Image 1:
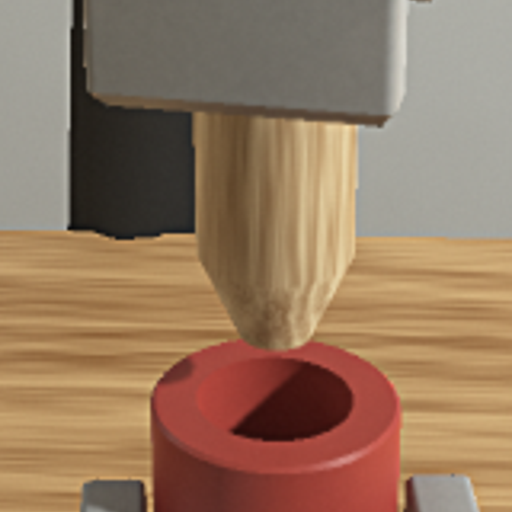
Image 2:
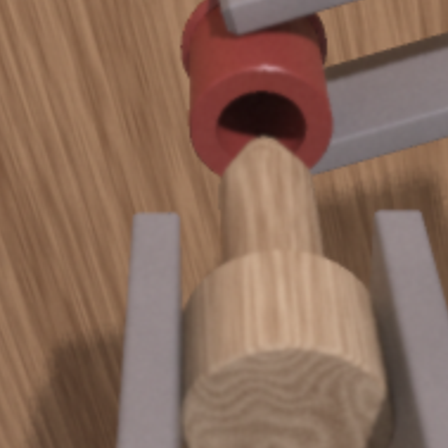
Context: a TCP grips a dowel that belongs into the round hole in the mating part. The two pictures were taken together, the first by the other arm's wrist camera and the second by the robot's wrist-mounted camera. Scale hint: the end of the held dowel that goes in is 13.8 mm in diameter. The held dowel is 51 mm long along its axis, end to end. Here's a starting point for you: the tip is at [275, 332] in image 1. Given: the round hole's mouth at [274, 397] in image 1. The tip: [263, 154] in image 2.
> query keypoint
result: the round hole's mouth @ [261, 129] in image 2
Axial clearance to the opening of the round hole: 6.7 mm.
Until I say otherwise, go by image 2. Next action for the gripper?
It's lined up and straight, so push it straight in.
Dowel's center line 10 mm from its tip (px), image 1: [275, 231]
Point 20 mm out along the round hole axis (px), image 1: [275, 196]
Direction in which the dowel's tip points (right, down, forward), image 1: [0.03, 0.94, 0.34]
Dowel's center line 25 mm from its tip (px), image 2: [273, 268]
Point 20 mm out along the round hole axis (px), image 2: [268, 211]
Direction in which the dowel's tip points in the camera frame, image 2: [0.01, -0.43, 0.90]
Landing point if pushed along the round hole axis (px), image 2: [261, 129]
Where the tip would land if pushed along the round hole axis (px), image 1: [274, 397]
